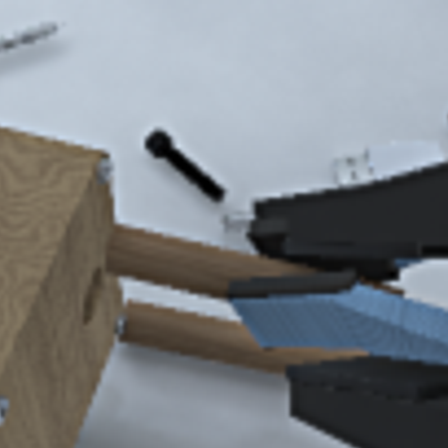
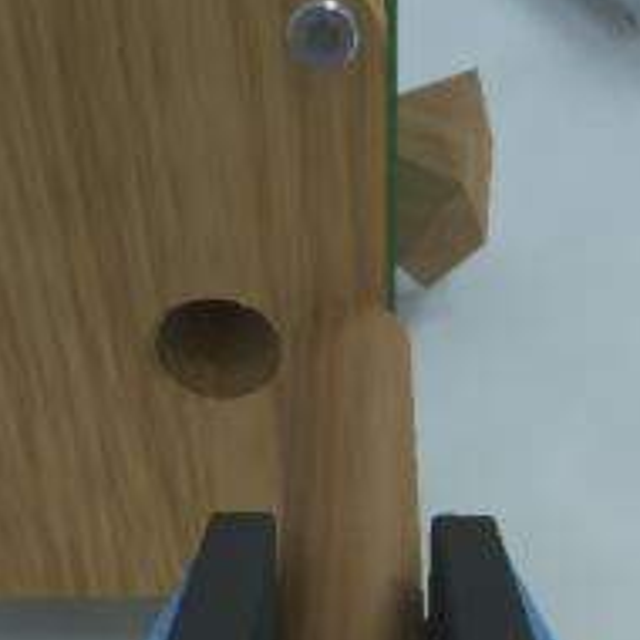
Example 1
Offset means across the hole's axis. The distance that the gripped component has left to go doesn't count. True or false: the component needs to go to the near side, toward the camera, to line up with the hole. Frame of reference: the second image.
False

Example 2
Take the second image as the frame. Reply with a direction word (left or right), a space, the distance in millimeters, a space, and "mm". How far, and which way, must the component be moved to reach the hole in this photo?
left 14 mm

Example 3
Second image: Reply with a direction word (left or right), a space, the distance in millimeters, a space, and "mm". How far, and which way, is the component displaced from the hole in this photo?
right 14 mm

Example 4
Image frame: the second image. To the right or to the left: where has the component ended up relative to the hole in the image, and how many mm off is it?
To the right, 14 mm
